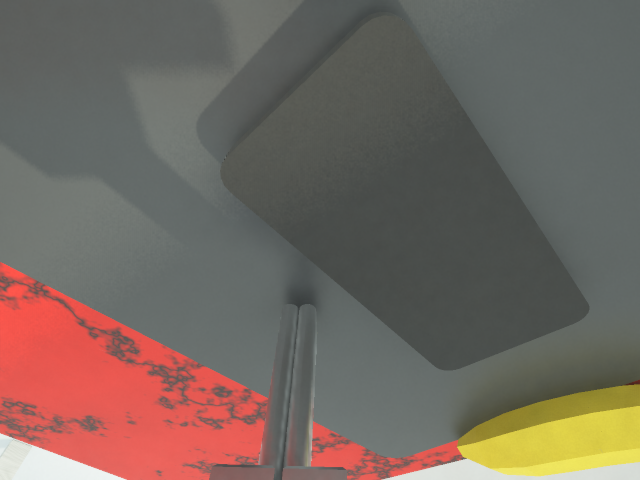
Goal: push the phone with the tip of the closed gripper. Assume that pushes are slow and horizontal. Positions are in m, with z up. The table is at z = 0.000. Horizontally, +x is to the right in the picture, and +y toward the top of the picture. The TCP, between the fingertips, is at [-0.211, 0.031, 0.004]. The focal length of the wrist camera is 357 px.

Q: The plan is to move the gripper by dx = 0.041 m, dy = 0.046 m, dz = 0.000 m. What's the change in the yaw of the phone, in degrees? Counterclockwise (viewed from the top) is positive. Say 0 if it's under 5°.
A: -21

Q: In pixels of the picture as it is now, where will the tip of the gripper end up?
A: [411, 236]

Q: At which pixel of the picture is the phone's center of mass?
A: [425, 246]
